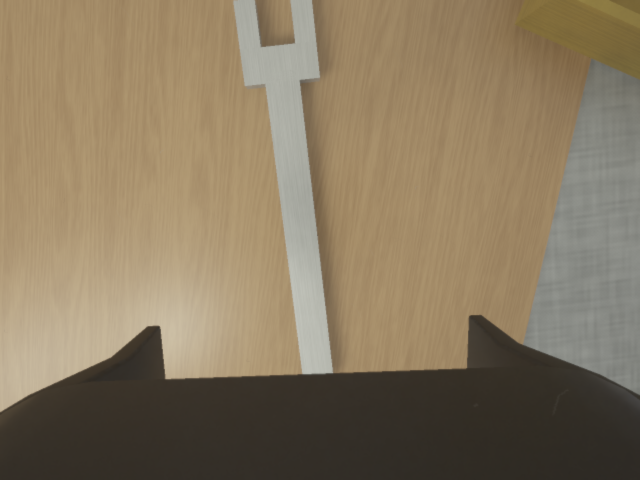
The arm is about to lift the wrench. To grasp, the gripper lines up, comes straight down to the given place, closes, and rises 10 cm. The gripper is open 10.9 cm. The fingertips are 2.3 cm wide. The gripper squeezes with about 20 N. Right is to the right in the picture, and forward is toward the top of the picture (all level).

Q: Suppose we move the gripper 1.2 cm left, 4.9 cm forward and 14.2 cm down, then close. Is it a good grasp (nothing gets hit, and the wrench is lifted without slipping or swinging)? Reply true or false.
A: true

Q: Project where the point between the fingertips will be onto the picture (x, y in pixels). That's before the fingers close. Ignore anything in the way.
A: [295, 188]

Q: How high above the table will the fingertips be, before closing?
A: 0.7 cm

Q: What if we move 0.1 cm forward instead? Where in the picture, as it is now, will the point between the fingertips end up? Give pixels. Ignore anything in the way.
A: [316, 348]

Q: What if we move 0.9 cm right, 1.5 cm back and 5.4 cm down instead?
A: [332, 330]

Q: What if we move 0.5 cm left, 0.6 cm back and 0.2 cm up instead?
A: [302, 369]

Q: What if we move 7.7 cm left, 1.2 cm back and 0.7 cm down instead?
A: [111, 374]

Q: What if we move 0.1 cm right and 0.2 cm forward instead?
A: [318, 344]

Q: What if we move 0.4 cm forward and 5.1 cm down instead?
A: [314, 295]

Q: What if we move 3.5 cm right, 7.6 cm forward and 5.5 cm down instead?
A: [390, 139]
